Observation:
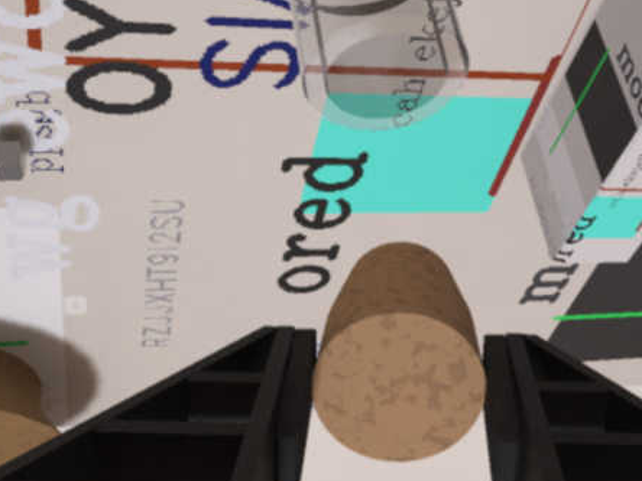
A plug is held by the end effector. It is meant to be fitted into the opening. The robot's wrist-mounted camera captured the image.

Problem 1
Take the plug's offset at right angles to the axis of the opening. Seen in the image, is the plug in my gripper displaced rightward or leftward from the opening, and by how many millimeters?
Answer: Leftward, 4.0 mm
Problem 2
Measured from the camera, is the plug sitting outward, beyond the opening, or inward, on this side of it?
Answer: Inward
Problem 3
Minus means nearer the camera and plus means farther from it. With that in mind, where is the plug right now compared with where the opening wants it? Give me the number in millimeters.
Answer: -1.6 mm
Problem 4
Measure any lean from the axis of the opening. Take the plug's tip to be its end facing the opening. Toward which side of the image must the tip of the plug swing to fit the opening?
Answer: Left
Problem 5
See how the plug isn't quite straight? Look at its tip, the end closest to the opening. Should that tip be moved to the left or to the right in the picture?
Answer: Left
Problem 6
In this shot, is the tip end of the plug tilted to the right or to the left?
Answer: It's tilted to the right.
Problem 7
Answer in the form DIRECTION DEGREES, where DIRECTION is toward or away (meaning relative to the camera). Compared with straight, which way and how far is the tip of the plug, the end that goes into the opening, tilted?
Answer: away 33
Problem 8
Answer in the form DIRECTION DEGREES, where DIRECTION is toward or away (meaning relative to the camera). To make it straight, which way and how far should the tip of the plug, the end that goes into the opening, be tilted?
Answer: toward 33
